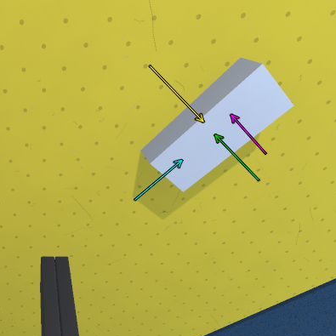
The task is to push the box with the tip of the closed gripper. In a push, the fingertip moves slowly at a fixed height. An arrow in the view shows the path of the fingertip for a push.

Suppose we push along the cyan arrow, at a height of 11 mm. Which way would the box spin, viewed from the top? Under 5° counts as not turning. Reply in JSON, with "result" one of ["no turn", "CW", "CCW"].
{"result": "no turn"}
